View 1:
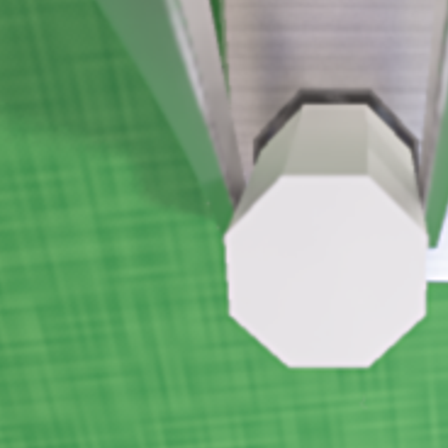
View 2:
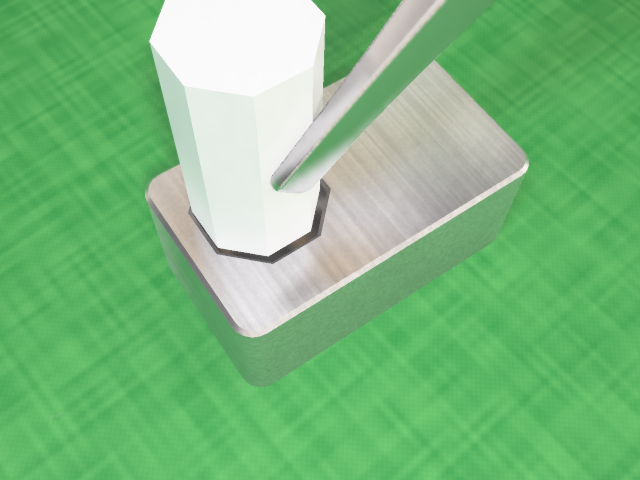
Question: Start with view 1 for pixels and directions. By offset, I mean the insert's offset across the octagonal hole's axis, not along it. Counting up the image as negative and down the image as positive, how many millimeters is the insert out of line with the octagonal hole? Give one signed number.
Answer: +1.0 mm
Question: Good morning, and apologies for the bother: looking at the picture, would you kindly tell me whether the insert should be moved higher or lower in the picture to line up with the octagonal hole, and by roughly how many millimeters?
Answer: Higher, by 1.0 mm
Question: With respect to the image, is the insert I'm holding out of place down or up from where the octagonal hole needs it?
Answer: down
